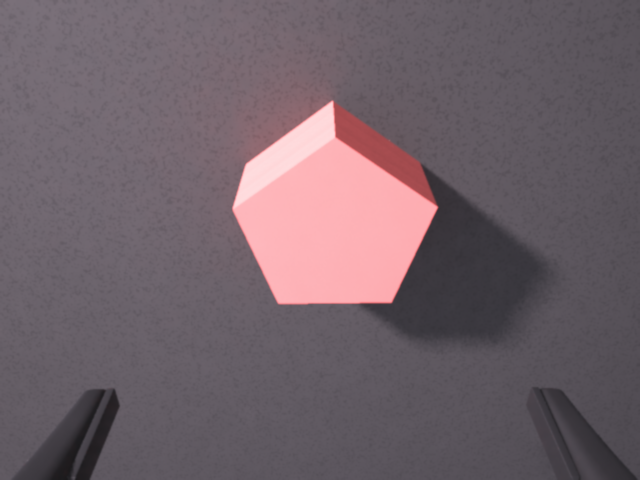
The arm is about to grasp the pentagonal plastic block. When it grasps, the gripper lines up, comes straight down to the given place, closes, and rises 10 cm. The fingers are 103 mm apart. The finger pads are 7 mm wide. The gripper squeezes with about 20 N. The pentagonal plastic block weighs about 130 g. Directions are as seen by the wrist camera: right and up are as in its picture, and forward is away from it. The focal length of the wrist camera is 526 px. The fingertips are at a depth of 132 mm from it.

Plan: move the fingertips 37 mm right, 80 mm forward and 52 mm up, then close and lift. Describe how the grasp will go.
A finger hits the pentagonal plastic block on the way in.

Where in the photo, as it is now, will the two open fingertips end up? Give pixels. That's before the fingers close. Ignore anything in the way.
(286, 208) and (542, 207)

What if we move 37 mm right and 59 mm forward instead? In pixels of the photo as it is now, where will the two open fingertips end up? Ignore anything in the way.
(282, 348) and (566, 347)

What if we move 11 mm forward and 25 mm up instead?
(133, 292) and (511, 291)

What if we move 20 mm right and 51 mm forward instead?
(232, 352) and (528, 351)

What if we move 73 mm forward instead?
(189, 340) and (453, 339)

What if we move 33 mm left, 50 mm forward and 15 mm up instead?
(79, 309) and (376, 308)

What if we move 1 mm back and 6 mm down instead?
(115, 421) and (530, 420)

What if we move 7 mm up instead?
(118, 370) and (527, 368)
